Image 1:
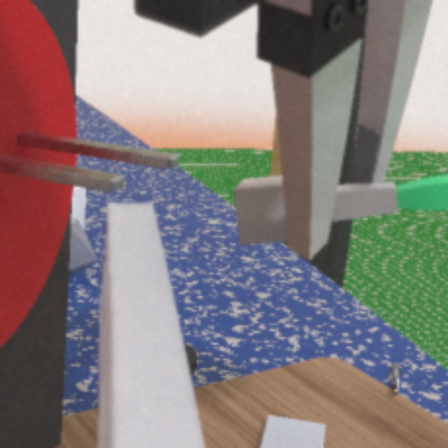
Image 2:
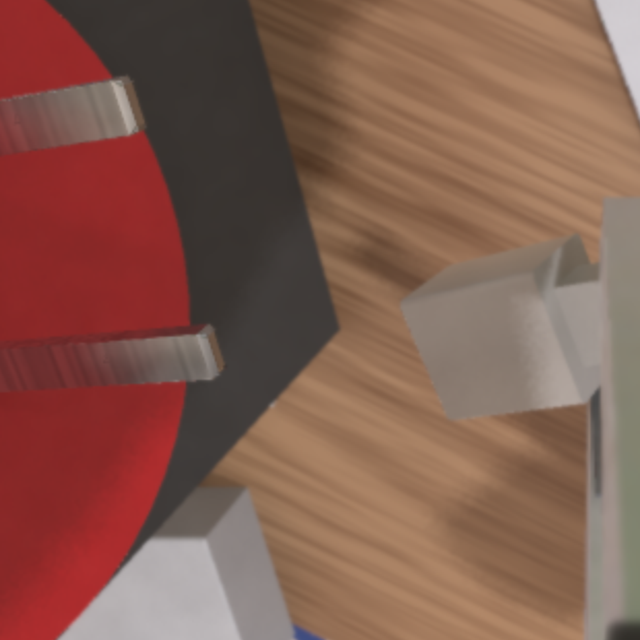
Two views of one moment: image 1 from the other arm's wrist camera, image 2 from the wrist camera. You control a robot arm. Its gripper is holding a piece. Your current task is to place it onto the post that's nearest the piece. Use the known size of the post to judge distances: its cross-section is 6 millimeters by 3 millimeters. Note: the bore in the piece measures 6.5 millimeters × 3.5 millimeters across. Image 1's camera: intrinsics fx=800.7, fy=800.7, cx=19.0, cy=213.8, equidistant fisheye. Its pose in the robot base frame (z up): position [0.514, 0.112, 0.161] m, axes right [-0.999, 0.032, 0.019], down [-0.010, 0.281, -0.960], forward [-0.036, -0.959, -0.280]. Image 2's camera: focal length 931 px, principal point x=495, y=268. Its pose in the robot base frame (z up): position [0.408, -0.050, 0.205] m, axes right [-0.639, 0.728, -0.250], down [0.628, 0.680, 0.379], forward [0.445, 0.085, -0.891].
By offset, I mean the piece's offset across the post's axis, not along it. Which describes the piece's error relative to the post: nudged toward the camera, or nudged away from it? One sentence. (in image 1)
It's nudged toward the camera.

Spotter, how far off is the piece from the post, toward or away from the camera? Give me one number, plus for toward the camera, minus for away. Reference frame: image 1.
+0.9 mm

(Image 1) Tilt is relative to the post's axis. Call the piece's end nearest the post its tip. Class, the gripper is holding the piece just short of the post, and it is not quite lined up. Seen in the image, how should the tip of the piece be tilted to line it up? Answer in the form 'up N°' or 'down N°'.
up 16°

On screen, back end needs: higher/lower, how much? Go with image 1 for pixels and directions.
Lower, 16°

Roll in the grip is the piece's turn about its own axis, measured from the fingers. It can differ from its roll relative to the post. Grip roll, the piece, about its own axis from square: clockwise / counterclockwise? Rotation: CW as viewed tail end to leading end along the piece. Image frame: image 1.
Clockwise

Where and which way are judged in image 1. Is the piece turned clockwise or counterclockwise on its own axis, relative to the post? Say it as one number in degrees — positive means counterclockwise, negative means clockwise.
-2

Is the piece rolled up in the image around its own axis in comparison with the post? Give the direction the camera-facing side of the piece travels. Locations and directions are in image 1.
Yes

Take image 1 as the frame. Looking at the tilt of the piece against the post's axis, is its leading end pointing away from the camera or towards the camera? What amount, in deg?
Towards, 8 degrees

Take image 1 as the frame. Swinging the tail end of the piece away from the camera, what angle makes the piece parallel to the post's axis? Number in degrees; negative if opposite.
-8
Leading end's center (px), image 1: x=241, y=211
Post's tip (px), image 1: x=119, y=184
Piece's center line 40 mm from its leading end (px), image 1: x=434, y=193
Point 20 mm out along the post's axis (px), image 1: x=201, y=199
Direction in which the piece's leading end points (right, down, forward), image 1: [-0.90, 0.09, 0.42]
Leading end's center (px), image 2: x=449, y=341
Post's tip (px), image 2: x=216, y=351
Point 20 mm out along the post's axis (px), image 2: x=367, y=340
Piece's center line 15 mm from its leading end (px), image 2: x=564, y=319
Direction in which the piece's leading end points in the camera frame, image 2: [-0.81, 0.19, 0.56]
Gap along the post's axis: 29.4 mm
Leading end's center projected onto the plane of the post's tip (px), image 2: x=221, y=356
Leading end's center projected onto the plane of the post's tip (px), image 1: x=116, y=187
